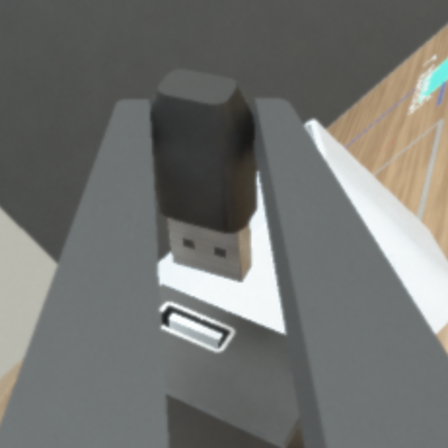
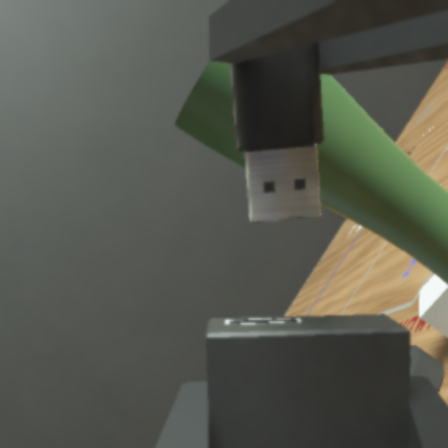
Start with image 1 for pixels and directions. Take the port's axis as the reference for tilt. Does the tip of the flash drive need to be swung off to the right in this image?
No.
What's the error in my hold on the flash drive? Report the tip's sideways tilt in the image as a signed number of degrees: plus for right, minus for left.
4°
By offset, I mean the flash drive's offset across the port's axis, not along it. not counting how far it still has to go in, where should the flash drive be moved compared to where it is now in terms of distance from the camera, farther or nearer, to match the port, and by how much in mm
farther, 3 mm
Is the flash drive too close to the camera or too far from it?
Too close
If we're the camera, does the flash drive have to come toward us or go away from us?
away from us
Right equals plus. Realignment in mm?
-3 mm
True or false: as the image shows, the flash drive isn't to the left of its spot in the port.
True
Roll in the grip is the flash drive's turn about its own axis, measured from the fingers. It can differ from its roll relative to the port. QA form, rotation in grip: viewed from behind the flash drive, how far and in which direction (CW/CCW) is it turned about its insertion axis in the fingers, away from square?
28° CW
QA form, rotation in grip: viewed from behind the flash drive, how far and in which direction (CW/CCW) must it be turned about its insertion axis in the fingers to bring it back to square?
28° CCW
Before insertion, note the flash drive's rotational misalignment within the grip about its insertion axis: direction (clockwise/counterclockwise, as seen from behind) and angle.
Clockwise, 28°
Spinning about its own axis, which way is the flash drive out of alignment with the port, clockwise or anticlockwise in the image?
It's out anticlockwise.
